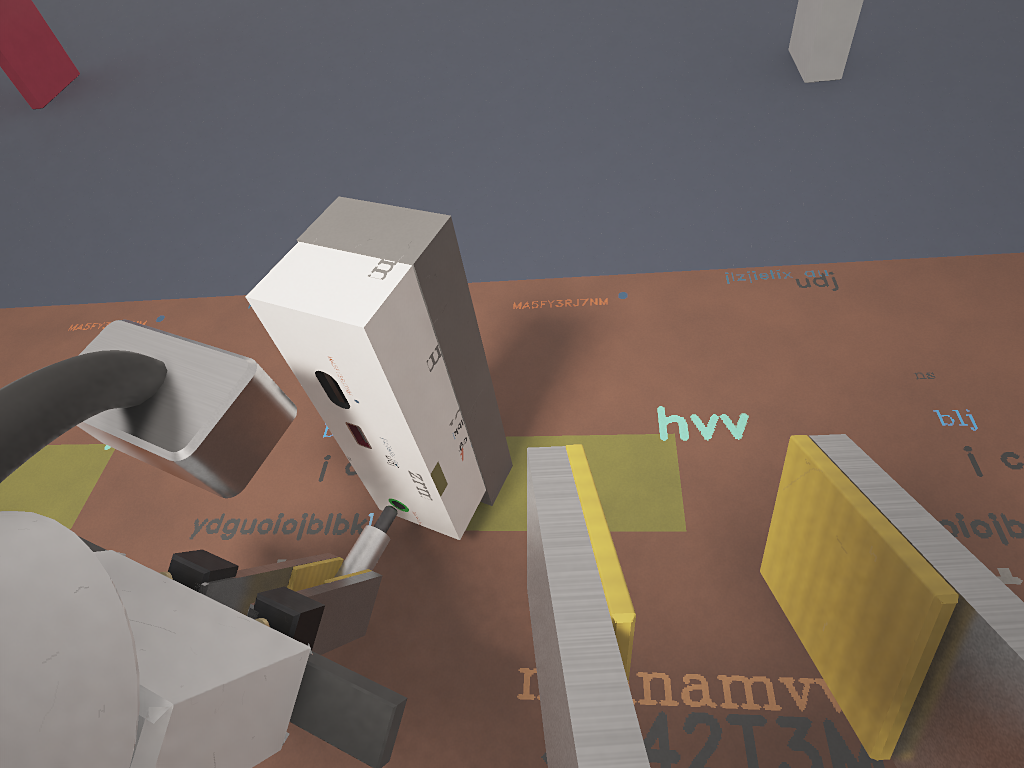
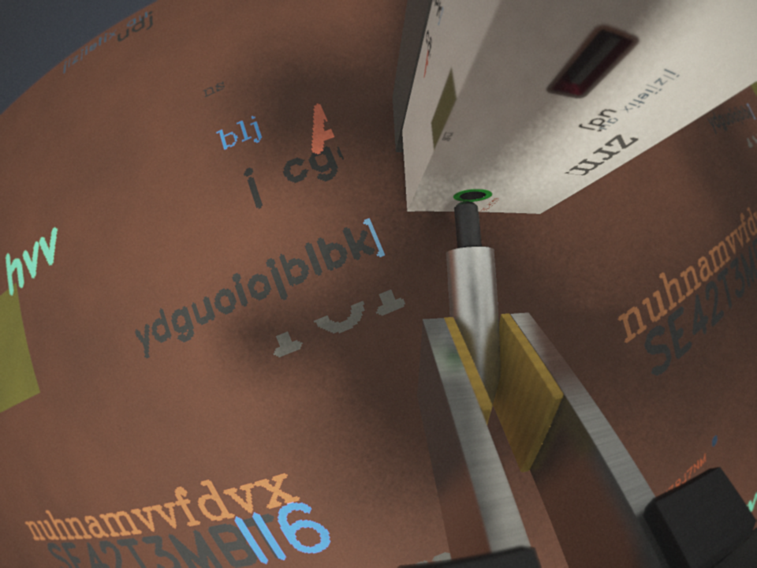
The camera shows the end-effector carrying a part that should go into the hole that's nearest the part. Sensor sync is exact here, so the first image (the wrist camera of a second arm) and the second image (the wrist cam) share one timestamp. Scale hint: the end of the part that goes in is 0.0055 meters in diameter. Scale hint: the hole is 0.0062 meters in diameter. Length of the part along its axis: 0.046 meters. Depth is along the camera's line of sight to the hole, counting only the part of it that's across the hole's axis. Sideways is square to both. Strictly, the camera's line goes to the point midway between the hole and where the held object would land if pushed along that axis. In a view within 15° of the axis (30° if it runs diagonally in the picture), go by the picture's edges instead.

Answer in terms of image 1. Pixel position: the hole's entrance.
(398, 505)
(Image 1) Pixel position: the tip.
(392, 508)
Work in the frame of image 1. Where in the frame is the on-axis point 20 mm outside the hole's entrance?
(371, 550)
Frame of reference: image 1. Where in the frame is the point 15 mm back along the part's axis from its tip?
(372, 542)
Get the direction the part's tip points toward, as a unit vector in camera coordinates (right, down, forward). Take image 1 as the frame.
[0.40, -0.74, 0.54]
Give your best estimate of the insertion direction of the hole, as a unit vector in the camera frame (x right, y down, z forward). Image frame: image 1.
[0.41, -0.74, 0.53]
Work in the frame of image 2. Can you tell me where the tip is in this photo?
(465, 203)
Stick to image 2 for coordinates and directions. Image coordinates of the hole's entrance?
(472, 195)
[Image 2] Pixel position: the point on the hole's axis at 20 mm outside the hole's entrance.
(479, 283)
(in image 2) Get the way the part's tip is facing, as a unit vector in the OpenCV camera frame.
[-0.04, -0.99, 0.09]
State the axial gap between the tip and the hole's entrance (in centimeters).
0.2
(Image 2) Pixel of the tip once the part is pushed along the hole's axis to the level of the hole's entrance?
(464, 196)
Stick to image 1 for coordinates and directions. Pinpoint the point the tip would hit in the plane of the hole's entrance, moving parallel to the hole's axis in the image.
(395, 504)
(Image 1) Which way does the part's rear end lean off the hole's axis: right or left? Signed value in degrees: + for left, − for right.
0
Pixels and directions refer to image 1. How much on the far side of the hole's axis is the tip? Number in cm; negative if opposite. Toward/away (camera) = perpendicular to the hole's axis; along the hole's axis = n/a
+0.1
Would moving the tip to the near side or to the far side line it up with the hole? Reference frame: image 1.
near side
